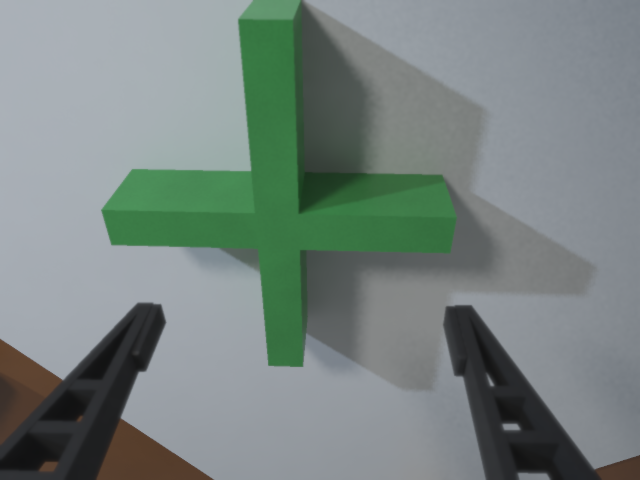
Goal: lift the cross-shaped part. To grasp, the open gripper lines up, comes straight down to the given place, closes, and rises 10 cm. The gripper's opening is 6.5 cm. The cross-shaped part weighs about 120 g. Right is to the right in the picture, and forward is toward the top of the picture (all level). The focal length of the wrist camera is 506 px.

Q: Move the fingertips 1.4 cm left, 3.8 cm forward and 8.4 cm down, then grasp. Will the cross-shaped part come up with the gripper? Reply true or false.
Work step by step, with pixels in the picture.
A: Open fingertips: (176, 51) and (374, 47)
Their height above the table: 1.6 cm
Way in: clear.
The fingers overlap it by 1.7 cm from their tips.
Width at the pads: 1.5 cm
Once gripped, the pads press on it head-on.
Weight: about 120 g
Center of mass: (282, 208), 6.0 cm horizontally from the middle of where it's gripped
The pads can hold that.
Answer: true
